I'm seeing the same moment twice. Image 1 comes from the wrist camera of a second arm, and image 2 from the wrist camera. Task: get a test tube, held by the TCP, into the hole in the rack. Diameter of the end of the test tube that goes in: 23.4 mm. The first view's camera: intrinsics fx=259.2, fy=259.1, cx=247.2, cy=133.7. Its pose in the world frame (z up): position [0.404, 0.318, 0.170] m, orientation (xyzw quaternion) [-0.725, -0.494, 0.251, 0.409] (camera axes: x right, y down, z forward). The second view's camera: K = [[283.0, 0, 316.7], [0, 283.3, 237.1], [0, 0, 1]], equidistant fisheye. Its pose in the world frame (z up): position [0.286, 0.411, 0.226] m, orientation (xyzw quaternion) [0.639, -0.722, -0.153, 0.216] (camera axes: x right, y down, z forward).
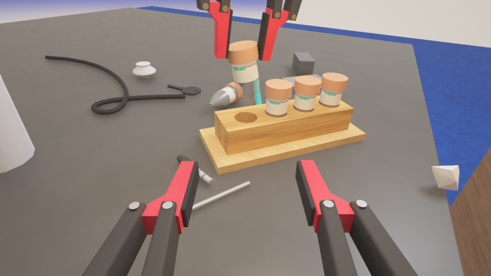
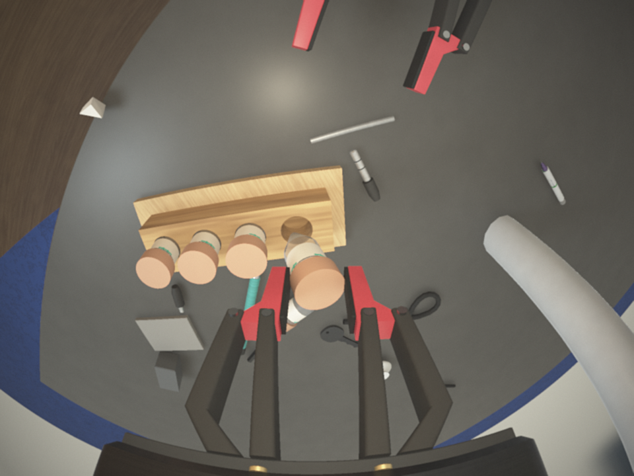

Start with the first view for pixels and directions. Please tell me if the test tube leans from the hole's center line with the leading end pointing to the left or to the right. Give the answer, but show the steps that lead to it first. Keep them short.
Leading end at (250, 104)
50 mm back along its center line: (242, 55)
If it were straight, that would be at (252, 54)
The difference has a component of 10.2 px to the left
At about 1.11 px/mm, that's 10.2 / 1.11 = 9.2 mm
Its back end leans asin(9.2 / 50) = 11° that way, so its leading end points to the right
Final answer: right
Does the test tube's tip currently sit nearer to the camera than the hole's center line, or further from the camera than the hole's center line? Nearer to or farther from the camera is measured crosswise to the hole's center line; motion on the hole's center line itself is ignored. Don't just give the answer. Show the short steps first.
The first view: leading end at (250, 104), hole at (245, 117)
The second view: leading end at (294, 236), hole at (296, 230)
Let g be the gap along the axis, d the offset away from the first view's camera, and s the offset to the right in the first view
s ≈ 4.2 mm
In the first view it looks 13.0 mm out along the axis: 0.87 g + 0.48 d = 13.0
In the second view it looks 3.5 mm out along the axis: 0.48 g + 0.81 d - 0.34 s = 3.5
Solving: g = 17.2 mm, d = -4.1 mm
Final answer: nearer
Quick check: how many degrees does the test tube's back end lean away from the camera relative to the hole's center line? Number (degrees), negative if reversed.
-3
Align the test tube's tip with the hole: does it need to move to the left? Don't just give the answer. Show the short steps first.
Leading end at (250, 104), hole at (245, 117)
Gap along the axis ≈ 17.1 mm
Pushed straight in, it lands at (249, 119)
Its miss has a component of 4.0 px to the right
Scale that way ≈ 0.95 px/mm
Offset = 4.0 / 0.95 = 4.2 mm
Final answer: yes
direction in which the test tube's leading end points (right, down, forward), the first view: [0.15, 0.81, 0.57]
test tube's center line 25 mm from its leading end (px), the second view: (303, 255)
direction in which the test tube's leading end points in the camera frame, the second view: [-0.30, -0.49, 0.82]
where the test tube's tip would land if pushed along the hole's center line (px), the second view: (293, 224)
